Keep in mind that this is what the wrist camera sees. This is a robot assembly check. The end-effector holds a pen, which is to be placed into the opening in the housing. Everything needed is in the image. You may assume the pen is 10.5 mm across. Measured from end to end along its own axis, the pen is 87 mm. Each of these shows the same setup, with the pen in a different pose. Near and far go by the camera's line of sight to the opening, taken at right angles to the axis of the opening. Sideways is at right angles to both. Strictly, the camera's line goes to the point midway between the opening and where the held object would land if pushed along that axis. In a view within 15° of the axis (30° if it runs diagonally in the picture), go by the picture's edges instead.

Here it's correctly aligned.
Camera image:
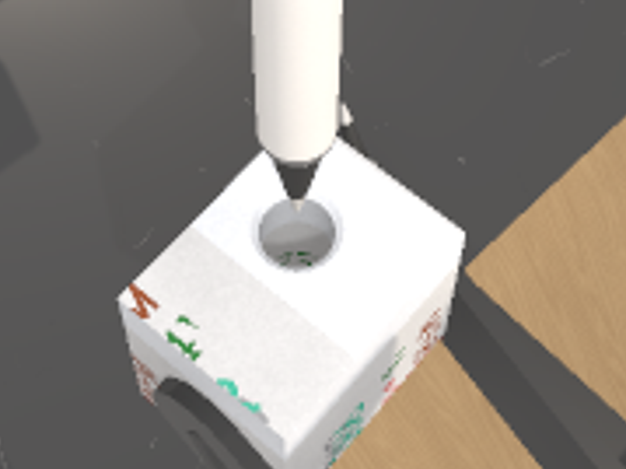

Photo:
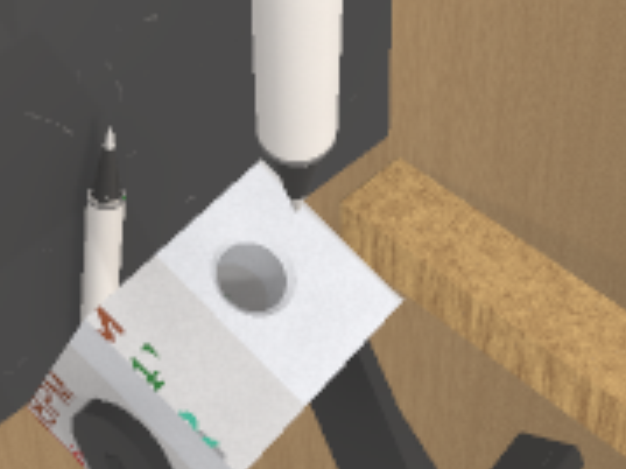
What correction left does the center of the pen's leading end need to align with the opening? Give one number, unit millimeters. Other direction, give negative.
-1
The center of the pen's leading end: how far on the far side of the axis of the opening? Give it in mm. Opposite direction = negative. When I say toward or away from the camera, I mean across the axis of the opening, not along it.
1
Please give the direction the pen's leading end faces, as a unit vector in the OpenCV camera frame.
[-0.01, 0.54, 0.84]

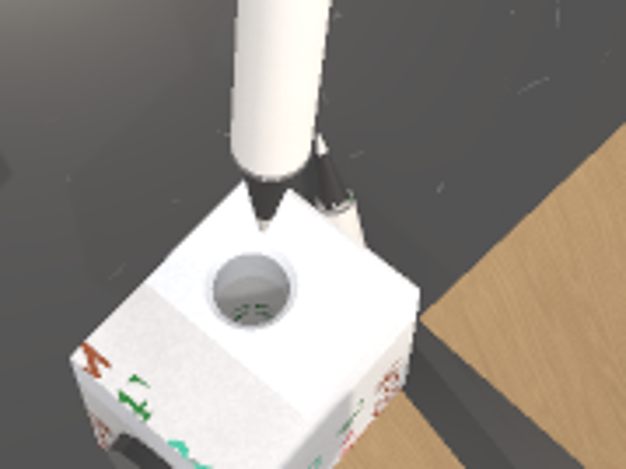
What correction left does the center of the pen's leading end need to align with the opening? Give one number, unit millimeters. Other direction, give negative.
2
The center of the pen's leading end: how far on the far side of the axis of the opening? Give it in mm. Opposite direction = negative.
4
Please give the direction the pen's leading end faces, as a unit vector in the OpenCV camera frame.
[-0.07, 0.58, 0.81]

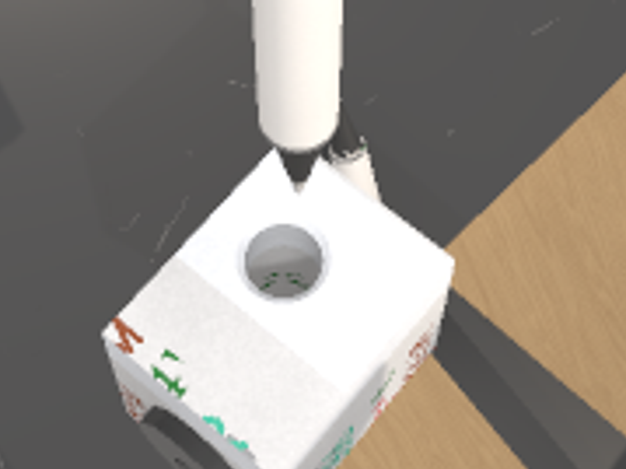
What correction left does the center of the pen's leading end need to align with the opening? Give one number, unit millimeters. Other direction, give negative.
2
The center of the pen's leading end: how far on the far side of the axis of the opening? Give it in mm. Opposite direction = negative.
8
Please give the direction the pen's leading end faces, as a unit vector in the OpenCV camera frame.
[-0.01, 0.51, 0.86]

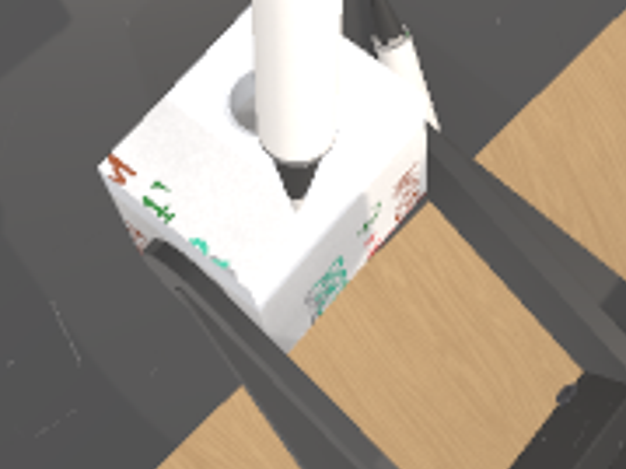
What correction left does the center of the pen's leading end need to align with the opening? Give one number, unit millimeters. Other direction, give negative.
1
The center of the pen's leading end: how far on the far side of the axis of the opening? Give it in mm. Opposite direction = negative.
-23
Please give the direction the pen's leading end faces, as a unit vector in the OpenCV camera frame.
[-0.01, 0.54, 0.84]

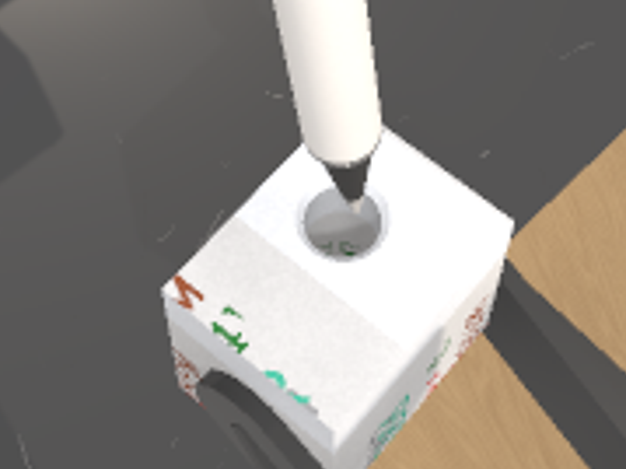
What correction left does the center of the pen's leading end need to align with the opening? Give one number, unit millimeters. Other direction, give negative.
2
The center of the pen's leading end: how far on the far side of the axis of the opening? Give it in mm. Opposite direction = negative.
0
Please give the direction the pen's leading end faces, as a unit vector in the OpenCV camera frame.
[0.09, 0.54, 0.83]

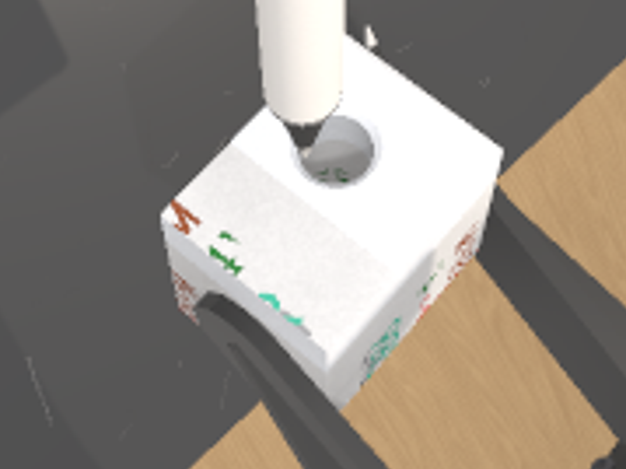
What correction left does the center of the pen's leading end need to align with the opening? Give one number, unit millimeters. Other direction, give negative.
-5
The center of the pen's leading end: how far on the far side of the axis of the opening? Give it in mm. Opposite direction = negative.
-3
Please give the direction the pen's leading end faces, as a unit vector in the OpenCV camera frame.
[0.00, 0.44, 0.90]

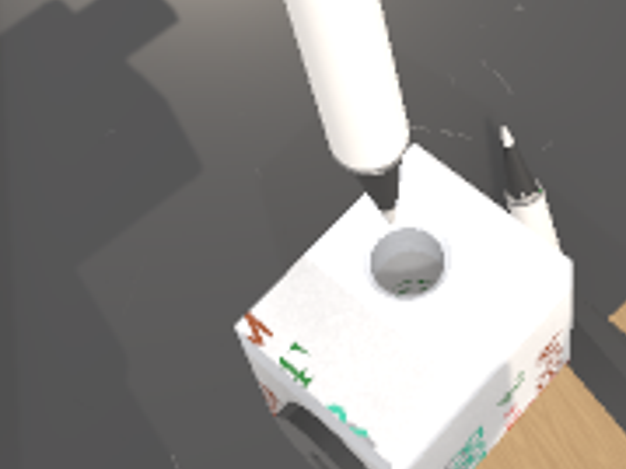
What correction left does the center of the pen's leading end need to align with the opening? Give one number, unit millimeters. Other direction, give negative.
-1
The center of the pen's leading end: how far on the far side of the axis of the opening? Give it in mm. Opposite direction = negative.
-2
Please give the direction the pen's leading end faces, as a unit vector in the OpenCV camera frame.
[0.16, 0.56, 0.81]
